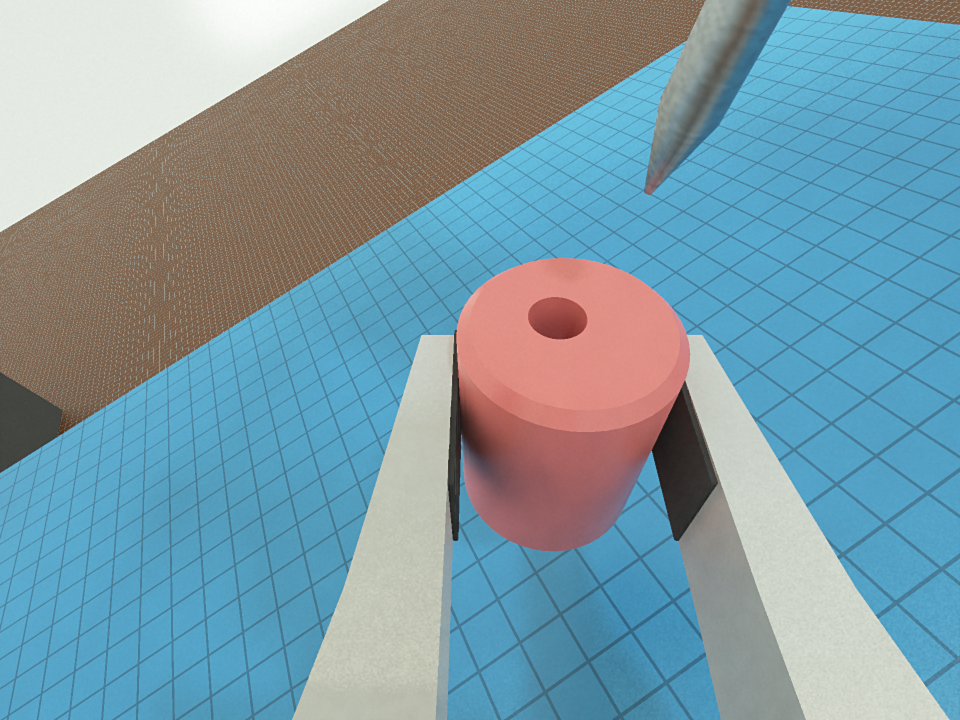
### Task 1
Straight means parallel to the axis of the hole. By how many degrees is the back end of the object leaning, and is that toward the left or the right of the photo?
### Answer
11°, toward the right.

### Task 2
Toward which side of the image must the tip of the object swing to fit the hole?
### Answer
Right

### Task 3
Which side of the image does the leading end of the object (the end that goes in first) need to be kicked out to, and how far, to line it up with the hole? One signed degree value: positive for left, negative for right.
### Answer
-11°

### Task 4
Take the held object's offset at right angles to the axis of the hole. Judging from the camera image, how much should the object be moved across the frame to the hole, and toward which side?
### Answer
7 mm toward the left

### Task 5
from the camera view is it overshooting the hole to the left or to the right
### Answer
to the right
